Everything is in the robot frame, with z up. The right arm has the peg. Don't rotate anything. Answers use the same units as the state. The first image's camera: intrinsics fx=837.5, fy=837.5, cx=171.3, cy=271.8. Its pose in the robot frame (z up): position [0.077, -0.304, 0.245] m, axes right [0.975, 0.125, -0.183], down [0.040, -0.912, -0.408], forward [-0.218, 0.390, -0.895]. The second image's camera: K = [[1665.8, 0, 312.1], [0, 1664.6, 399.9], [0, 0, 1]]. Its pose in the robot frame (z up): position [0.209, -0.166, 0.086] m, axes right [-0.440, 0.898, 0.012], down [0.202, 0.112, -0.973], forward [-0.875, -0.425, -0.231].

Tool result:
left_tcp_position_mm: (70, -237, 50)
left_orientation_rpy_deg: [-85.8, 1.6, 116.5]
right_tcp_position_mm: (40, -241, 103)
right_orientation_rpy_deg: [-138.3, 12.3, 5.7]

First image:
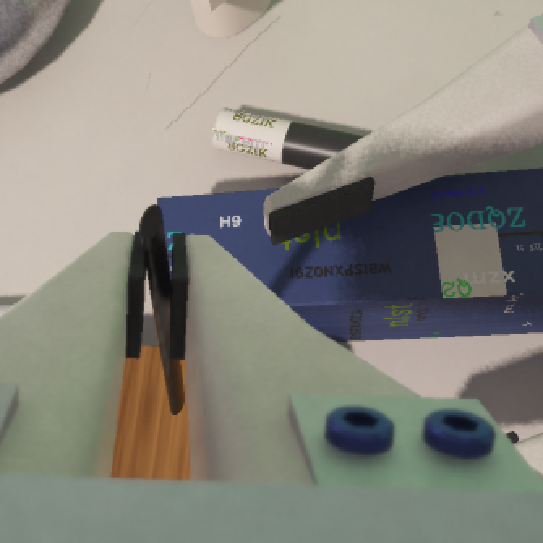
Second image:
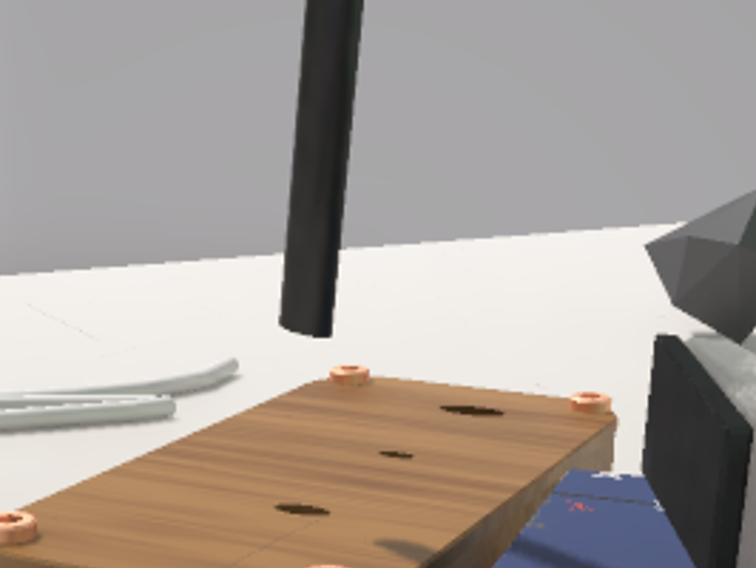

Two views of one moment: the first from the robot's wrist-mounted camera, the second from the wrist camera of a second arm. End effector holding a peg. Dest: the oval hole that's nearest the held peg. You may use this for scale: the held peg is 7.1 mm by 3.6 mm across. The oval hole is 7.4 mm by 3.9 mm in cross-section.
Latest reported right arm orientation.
[-138.3, 12.3, 5.7]
